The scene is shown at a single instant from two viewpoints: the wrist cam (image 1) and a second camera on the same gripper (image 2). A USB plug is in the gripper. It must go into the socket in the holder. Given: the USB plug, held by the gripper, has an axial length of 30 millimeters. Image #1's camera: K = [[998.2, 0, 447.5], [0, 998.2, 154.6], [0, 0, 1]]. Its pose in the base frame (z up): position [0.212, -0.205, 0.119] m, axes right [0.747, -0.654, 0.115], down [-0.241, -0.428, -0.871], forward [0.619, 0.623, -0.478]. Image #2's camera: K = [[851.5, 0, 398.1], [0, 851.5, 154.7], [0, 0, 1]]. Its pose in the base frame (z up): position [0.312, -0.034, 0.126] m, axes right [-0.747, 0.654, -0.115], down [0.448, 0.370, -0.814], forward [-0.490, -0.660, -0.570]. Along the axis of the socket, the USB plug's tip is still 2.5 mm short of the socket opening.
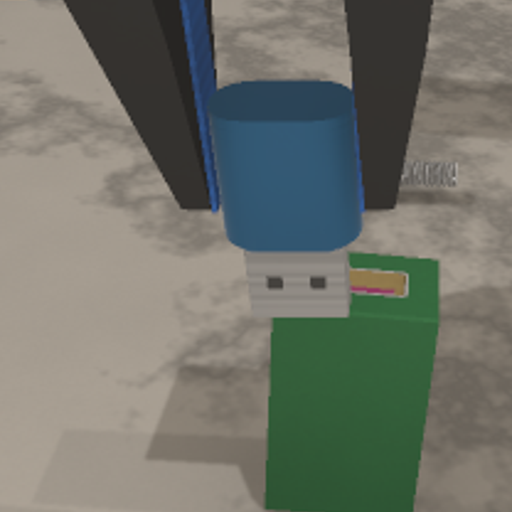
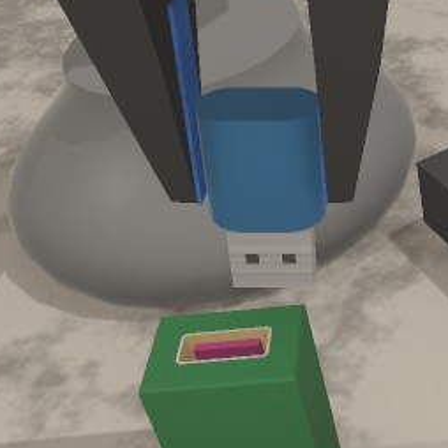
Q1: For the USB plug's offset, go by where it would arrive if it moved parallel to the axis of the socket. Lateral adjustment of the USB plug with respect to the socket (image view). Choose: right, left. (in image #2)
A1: Left

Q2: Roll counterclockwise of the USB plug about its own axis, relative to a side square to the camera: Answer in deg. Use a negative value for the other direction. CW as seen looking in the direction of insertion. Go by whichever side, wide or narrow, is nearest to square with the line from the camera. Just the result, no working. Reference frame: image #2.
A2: -11

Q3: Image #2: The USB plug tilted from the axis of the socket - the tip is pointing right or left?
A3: left

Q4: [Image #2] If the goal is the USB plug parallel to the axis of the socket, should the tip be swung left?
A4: no

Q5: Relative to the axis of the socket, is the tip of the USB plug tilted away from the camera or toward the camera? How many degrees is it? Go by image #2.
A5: toward, 1 deg

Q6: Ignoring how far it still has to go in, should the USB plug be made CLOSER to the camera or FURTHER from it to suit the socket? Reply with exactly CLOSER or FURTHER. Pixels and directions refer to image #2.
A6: CLOSER
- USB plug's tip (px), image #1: (302, 307)
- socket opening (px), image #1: (360, 281)
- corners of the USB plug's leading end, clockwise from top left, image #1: (258, 295), (351, 295), (348, 319), (252, 319)
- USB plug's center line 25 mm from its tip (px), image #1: (285, 137)
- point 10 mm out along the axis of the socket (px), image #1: (365, 219)
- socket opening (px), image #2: (224, 345)
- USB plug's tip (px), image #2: (275, 278)
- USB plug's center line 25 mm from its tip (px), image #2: (261, 135)
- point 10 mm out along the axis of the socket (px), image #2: (207, 294)
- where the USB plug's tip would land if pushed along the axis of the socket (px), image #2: (279, 291)
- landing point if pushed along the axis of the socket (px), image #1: (301, 323)

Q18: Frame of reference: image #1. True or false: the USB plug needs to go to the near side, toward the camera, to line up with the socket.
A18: False

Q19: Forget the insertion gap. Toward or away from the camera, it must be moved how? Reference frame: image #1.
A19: Away from the camera
